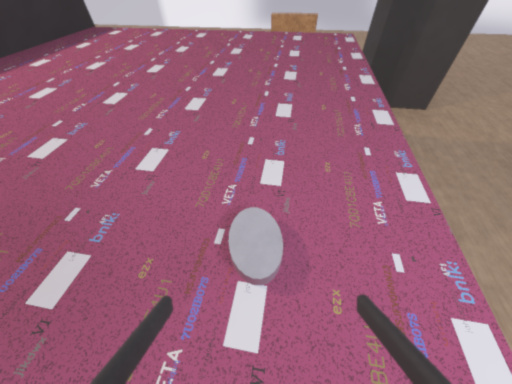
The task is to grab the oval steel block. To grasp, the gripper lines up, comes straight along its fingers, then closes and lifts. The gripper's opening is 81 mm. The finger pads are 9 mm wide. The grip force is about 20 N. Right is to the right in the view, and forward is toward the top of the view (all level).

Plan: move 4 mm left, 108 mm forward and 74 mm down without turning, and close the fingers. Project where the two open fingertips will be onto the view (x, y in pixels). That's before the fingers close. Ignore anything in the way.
(217, 213) and (296, 212)

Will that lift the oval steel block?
No
